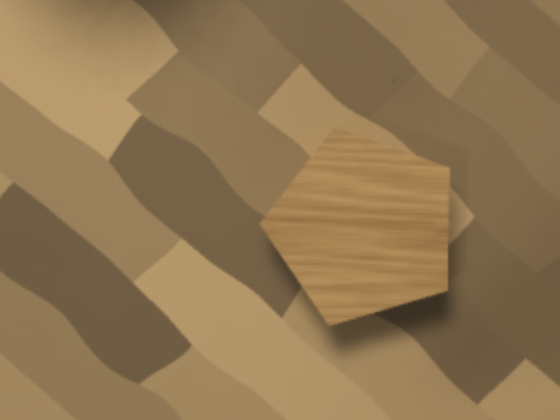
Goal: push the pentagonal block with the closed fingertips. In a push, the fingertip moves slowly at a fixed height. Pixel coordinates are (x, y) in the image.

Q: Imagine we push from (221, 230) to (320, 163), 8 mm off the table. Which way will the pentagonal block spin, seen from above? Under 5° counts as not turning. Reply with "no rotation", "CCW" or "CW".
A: CW

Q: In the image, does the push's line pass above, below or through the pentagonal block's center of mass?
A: Above it

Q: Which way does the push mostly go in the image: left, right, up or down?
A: right
